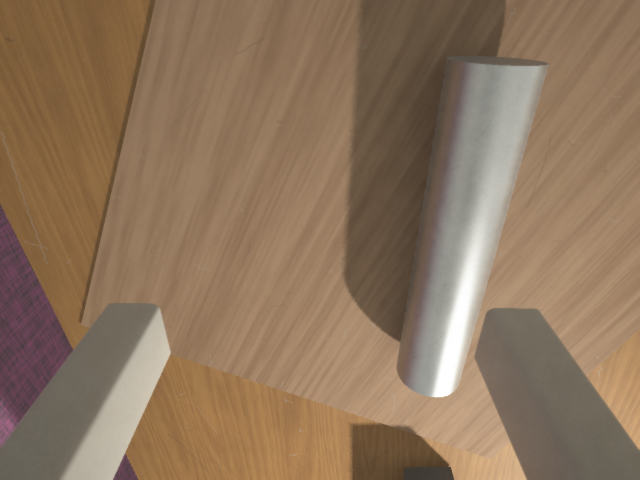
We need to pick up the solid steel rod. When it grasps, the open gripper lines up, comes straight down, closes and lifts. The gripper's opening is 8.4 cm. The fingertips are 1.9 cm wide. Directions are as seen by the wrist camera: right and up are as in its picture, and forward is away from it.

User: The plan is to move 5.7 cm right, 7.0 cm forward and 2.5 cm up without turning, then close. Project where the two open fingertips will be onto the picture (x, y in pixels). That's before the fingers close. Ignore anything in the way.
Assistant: (354, 237) and (544, 239)

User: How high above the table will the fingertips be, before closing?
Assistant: 0.7 cm

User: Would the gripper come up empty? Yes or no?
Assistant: No

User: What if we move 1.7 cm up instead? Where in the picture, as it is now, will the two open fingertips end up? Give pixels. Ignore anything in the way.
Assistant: (167, 265) and (477, 269)

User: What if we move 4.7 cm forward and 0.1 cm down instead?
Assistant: (213, 302) and (429, 305)

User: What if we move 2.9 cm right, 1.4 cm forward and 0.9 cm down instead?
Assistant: (278, 347) and (554, 350)

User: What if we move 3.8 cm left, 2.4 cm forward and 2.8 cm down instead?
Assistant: (82, 395) and (334, 399)

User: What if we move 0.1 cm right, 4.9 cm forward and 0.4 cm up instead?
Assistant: (218, 289) and (431, 292)

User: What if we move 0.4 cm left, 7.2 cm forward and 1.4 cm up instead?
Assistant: (219, 261) and (406, 264)
